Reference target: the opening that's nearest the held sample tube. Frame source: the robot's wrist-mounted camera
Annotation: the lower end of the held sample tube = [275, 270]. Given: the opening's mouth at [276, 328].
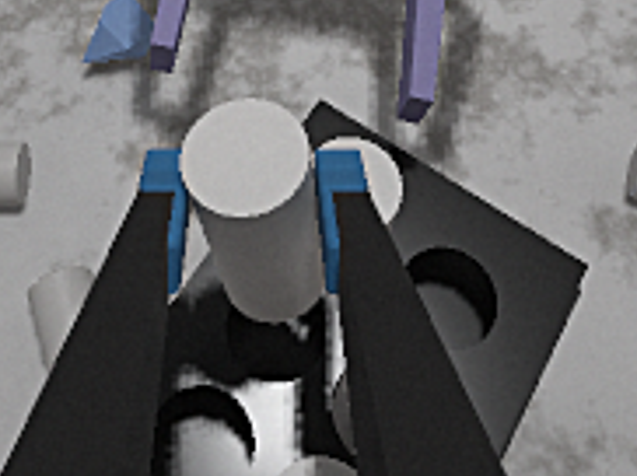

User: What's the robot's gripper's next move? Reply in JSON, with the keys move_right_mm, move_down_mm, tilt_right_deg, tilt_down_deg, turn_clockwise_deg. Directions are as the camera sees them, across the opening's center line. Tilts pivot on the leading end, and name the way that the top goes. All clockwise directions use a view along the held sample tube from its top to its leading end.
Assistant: {"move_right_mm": 0.7, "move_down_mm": 4.7, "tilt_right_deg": 7, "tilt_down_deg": 5, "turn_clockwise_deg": 0}
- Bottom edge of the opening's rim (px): [277, 383]
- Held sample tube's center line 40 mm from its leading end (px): [249, 175]
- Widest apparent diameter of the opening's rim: 107 px
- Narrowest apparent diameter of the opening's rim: 100 px
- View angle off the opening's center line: 13.6 degrees
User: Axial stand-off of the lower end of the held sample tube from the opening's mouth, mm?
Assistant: Hard to tell from nearly end-on: probably 17 to 40 mm. A look from the side would help.
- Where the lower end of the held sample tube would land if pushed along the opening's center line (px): [273, 305]
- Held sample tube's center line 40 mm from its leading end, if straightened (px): [279, 196]
